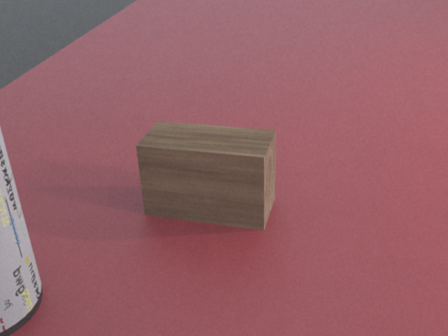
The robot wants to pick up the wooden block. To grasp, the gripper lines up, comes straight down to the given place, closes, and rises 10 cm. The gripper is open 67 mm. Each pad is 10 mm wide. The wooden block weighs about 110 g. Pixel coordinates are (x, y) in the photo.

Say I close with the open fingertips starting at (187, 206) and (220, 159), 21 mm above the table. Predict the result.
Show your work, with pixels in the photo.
Way in: clear.
The fingers overlap it by 34 mm from their tips.
Width at the pads: 42 mm
Once gripped, the pads press on it about 5° from head-on.
Weight: about 110 g
Center of mass: (208, 173), 3 mm horizontally from the middle of where it's gripped
The pads can hold that.
Answer: It's held firmly, and lifts cleanly.
